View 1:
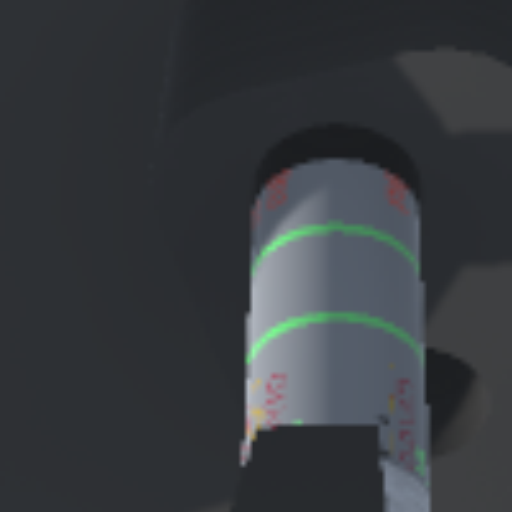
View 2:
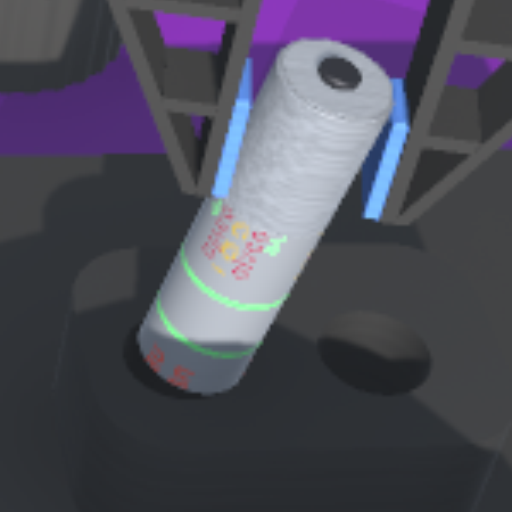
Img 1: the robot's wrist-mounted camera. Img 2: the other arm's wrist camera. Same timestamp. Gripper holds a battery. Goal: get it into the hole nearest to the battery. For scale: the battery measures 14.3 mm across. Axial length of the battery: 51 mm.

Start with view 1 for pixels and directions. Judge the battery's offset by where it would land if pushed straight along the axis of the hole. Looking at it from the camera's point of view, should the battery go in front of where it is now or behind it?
front
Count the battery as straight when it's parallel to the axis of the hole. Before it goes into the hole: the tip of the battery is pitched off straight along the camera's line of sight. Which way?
Toward the lens
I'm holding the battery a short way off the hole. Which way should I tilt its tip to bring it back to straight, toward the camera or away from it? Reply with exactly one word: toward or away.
away
